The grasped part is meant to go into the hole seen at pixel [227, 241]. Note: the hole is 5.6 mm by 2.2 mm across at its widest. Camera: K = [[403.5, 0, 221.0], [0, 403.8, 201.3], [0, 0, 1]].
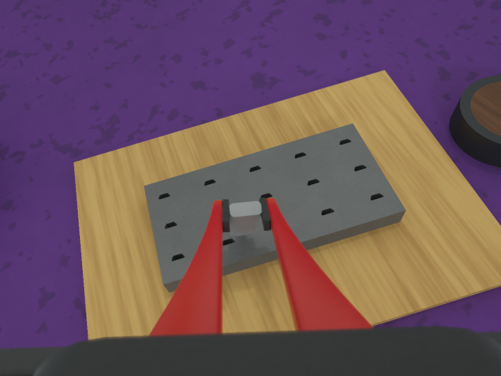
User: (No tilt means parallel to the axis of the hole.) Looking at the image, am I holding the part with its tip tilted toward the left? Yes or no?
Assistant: Yes
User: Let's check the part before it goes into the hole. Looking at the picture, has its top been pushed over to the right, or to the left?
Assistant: Right
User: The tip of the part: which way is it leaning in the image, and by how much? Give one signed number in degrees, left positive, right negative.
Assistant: 4.8°
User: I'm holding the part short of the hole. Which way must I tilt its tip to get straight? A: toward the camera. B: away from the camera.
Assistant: A
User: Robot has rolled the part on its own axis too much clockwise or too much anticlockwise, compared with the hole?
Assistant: clockwise
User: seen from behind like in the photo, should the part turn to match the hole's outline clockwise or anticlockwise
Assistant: anticlockwise
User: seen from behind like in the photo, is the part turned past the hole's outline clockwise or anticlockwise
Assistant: clockwise
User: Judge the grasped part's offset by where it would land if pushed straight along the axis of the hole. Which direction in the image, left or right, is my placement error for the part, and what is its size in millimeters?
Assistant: Right, 6 mm
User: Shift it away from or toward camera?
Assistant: Toward
